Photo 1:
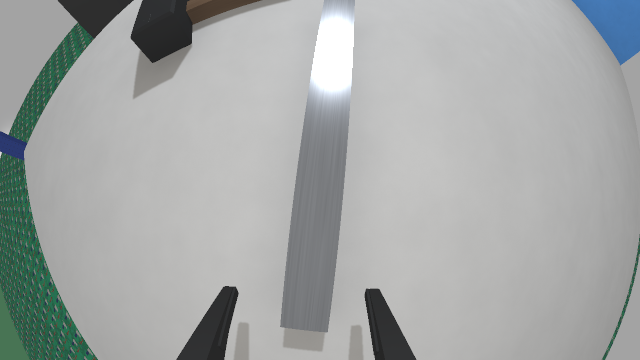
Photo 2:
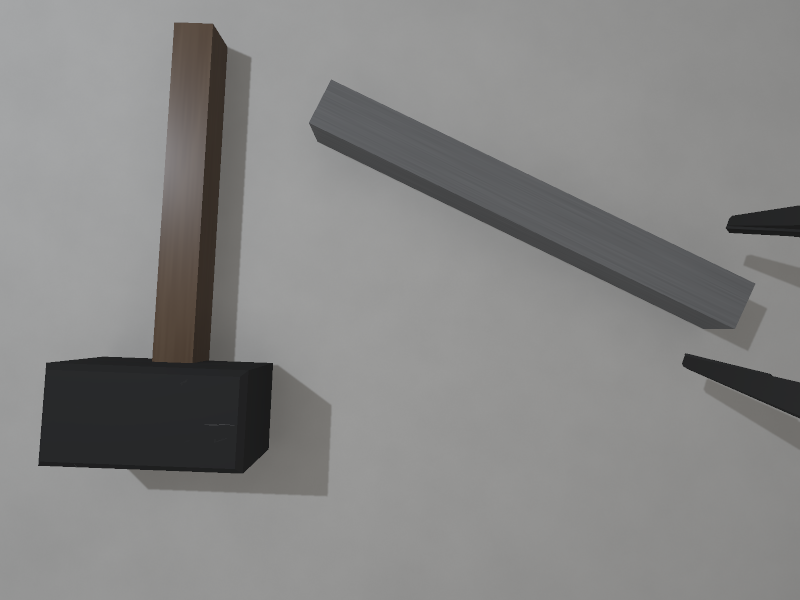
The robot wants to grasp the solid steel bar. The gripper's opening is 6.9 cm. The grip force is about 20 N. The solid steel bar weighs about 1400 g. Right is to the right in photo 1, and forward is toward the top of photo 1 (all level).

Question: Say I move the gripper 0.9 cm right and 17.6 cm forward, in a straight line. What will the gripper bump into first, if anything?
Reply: Nothing

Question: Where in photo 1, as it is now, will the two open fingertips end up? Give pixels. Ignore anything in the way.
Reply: (272, 30) and (364, 30)

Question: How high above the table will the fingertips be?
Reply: 3.2 cm
